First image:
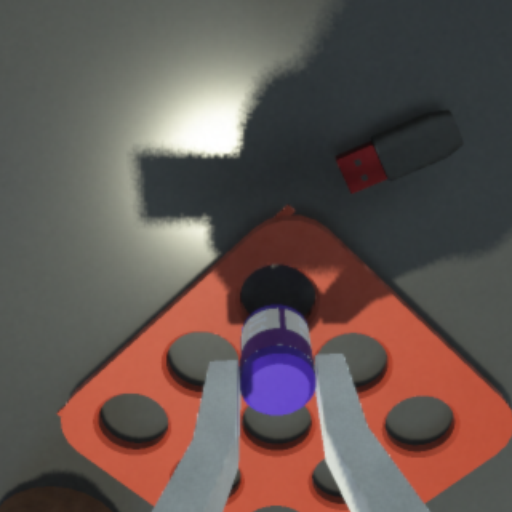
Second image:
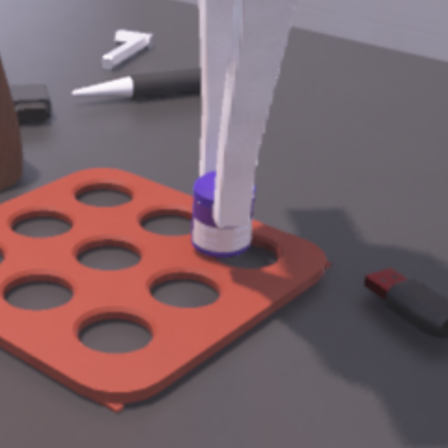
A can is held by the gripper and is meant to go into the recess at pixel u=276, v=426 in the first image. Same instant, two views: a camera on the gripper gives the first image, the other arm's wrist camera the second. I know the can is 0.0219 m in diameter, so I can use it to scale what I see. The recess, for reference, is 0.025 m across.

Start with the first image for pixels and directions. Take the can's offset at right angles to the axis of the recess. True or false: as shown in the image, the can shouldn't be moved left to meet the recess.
True

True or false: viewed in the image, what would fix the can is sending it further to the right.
True

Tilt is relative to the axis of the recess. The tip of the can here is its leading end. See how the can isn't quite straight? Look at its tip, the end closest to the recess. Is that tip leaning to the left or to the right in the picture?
Left

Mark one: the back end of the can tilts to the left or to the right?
right

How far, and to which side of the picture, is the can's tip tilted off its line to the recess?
3° to the left

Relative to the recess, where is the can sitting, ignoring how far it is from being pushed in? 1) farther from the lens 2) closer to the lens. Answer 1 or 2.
2

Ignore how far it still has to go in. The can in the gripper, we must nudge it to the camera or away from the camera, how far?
Away from the camera, 41.5 mm.
